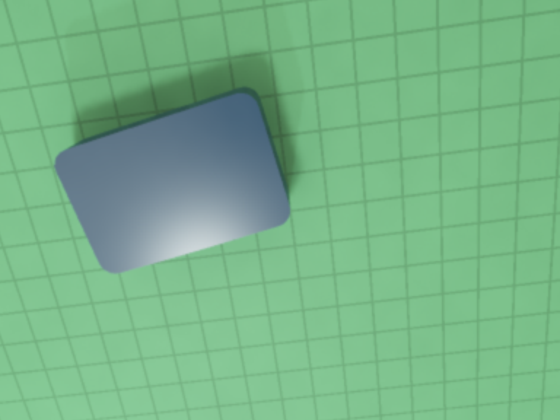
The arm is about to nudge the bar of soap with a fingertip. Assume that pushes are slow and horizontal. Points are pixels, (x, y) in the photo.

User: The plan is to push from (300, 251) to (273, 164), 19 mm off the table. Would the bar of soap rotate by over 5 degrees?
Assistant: Yes.
